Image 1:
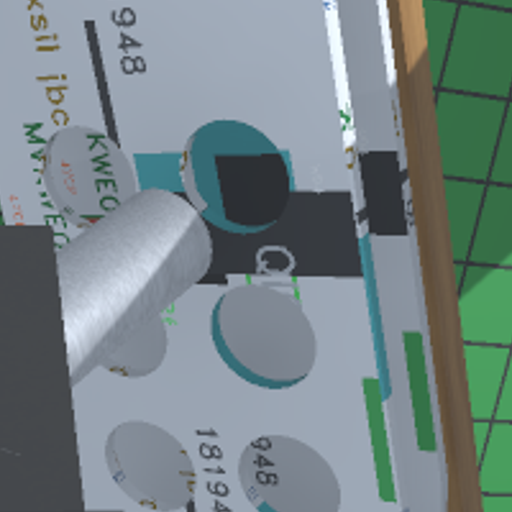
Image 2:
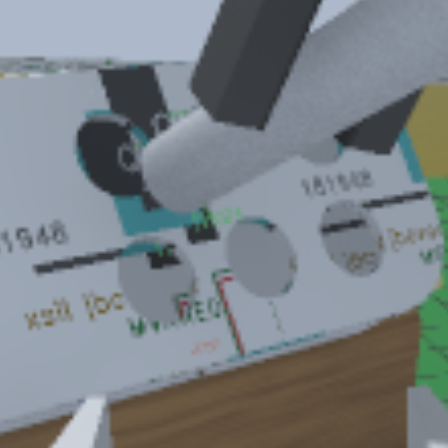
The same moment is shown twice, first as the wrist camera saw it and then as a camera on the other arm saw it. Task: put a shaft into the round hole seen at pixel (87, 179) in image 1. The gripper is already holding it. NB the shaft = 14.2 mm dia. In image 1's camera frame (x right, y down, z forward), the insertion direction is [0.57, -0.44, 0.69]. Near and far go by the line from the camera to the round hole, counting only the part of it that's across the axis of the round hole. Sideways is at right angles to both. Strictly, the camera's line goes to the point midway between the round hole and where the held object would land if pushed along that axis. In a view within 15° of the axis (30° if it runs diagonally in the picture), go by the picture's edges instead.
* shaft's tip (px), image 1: [165, 238]
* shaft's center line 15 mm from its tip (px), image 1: [101, 288]
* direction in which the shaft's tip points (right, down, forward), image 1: [0.61, -0.48, 0.64]
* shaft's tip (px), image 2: [176, 173]
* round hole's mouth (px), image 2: [158, 279]
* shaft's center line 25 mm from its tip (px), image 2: [264, 120]
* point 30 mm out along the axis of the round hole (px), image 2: [253, 218]
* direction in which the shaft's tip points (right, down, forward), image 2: [-0.56, 0.20, 0.80]
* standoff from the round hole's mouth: 7.5 mm
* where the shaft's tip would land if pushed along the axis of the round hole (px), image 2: [155, 190]
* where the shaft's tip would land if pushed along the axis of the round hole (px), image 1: [192, 216]
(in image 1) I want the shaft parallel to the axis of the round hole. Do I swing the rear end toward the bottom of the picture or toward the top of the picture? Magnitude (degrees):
0 degrees
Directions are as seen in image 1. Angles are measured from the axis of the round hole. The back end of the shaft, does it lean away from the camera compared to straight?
Yes
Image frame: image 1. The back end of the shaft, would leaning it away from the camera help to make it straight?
No
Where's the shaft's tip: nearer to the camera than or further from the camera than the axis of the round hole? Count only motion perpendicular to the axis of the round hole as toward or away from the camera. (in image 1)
nearer
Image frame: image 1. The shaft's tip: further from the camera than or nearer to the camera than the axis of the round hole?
nearer
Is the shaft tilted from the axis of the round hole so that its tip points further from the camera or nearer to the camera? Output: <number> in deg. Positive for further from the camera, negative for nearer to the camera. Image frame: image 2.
-1
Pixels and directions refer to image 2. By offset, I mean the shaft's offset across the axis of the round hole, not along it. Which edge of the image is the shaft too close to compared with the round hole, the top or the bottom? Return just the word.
top
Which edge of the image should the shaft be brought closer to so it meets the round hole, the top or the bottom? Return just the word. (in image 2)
bottom
